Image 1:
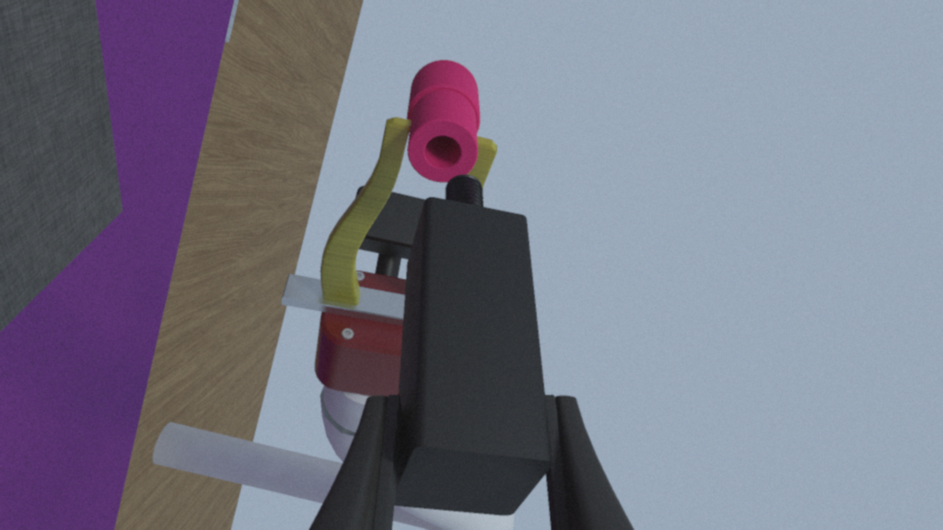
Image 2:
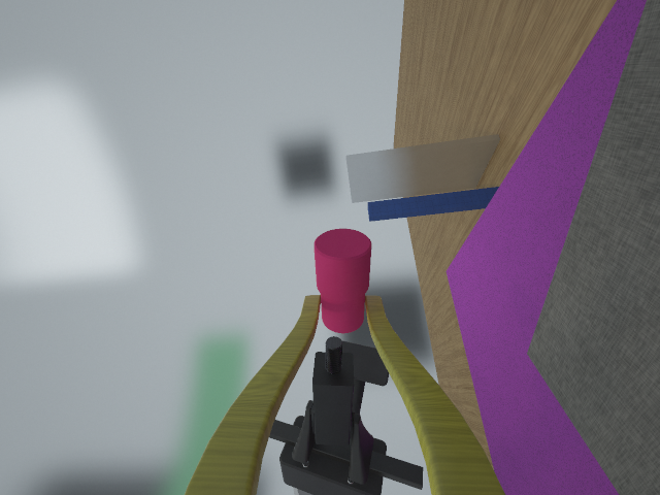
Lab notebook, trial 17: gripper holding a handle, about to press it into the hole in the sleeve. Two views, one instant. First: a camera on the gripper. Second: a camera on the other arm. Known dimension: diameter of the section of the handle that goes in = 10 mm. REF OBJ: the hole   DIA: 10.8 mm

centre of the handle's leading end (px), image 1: (464, 188)
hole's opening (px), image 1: (442, 152)
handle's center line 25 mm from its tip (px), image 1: (464, 255)
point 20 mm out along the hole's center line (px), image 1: (441, 187)
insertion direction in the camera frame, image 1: [-0.02, -0.62, 0.78]
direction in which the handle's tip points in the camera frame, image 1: [-0.02, -0.72, 0.70]
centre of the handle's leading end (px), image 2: (334, 342)
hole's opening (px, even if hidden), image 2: (342, 317)
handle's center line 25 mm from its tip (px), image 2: (333, 372)
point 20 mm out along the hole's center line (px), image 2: (342, 342)
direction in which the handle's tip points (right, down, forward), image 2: [0.01, -0.90, -0.45]
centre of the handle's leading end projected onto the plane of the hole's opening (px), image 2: (333, 310)
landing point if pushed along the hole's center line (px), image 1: (462, 142)
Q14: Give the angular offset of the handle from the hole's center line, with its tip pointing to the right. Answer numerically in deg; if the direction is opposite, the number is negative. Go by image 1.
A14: 0
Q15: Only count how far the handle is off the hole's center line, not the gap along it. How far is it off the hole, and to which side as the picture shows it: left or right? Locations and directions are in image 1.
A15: 6.0 mm to the right
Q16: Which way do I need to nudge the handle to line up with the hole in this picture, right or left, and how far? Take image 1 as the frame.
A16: Left, 6.0 mm
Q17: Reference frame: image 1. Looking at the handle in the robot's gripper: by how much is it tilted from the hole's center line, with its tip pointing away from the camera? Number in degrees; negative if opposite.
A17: -7
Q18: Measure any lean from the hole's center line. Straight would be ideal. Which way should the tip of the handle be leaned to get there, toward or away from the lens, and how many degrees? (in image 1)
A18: Away from the lens, 7°
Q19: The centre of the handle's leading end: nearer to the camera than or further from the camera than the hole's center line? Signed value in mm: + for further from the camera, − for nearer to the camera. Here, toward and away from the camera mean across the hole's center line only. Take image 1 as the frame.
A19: -3.3
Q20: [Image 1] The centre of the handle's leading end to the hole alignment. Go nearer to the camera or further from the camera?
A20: further
